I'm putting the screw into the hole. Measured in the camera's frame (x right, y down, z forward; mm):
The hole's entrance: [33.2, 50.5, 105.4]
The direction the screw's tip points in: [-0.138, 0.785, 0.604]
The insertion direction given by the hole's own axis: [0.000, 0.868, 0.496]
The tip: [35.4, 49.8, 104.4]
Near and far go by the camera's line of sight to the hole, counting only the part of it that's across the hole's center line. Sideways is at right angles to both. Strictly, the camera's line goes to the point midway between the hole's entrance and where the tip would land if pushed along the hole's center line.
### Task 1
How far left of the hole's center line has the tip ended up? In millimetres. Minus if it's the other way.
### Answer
-2
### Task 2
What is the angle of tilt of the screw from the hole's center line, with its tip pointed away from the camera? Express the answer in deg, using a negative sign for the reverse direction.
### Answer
+3
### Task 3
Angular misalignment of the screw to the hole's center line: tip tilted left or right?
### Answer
Left
